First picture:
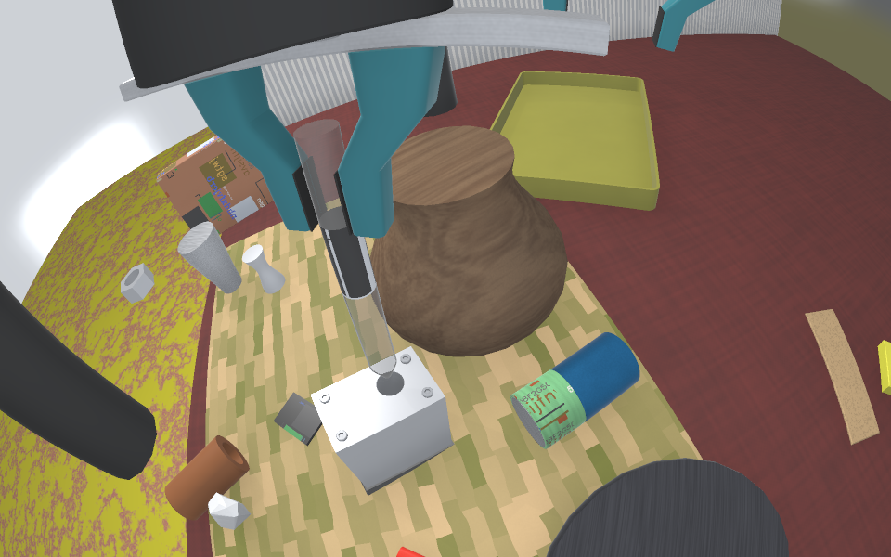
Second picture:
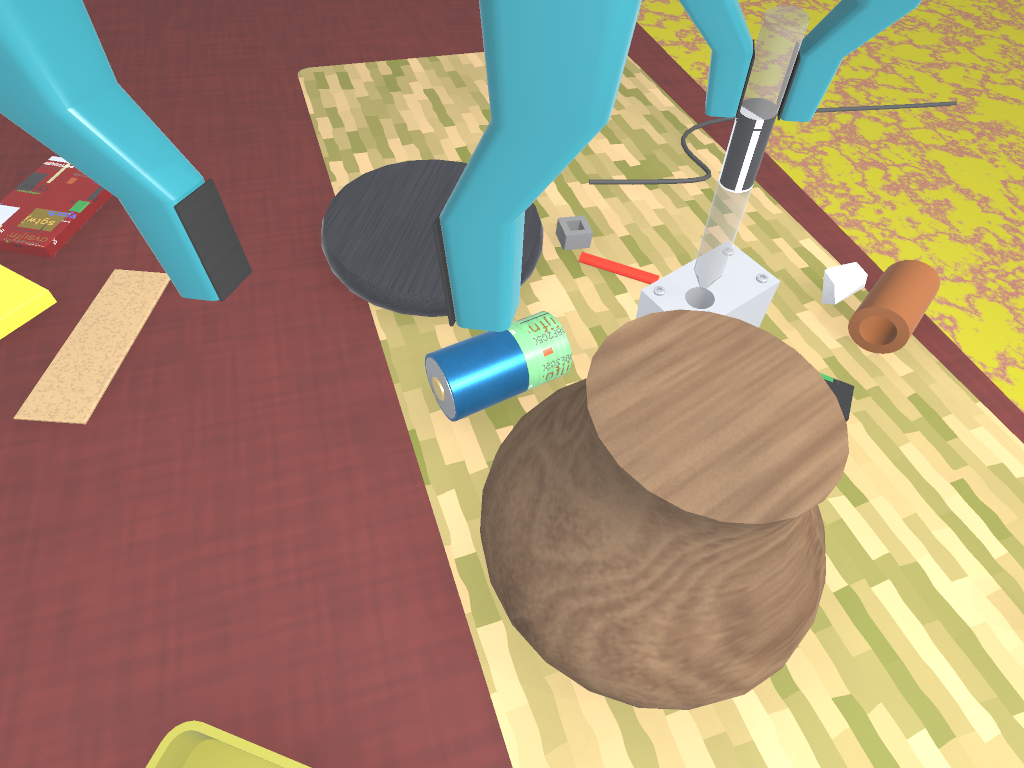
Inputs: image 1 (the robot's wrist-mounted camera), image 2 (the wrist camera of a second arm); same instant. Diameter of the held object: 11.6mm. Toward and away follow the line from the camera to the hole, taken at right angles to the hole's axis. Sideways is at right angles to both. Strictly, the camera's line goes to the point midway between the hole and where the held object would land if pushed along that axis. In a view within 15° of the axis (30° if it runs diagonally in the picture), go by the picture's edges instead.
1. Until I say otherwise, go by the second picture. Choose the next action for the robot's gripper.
It's lined up and straight, so slide it straight in.
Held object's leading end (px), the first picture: (387, 375)
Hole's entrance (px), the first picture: (390, 383)
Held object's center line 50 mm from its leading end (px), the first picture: (361, 294)
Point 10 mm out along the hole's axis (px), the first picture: (386, 371)
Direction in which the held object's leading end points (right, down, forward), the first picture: [0.06, 0.72, 0.70]
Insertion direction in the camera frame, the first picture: [0.06, 0.71, 0.70]
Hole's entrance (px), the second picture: (699, 297)
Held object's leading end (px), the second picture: (703, 287)
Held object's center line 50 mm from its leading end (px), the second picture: (733, 190)
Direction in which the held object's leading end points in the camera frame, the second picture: [0.06, 0.54, 0.84]
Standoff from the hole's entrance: 0.0068 m
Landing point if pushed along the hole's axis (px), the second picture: (699, 297)
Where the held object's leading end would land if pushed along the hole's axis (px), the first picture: (390, 383)
